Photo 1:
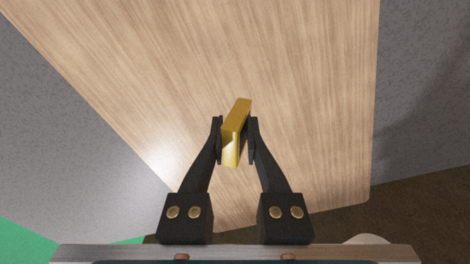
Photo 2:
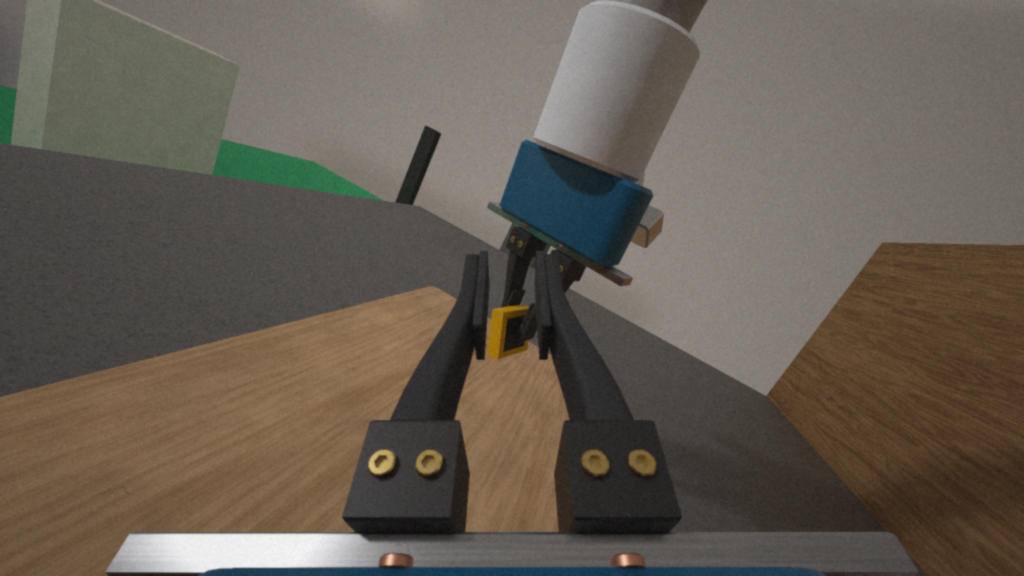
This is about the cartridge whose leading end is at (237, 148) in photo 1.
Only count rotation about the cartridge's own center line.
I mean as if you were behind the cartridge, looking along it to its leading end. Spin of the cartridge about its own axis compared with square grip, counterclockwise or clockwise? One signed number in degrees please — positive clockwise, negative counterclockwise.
18
